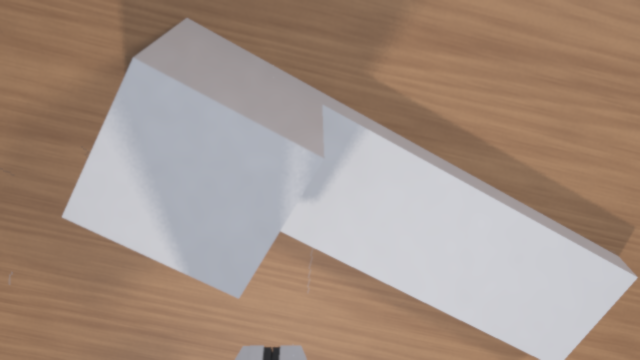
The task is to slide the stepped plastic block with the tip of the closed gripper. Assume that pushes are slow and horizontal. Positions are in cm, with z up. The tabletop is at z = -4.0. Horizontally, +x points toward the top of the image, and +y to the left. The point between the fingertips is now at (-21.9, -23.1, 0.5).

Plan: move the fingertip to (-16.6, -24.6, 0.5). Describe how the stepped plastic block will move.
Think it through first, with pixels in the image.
The push goes from (272, 359) to (340, 141).
In the image, it goes mostly up.
The center of mass is at (312, 185). Projected to the push's height, it's at (311, 237).
The push's line passes through the center of mass.
Pushing up, through the center of mass, slides it with almost no turn.
Answer: It slides along with almost no turn.
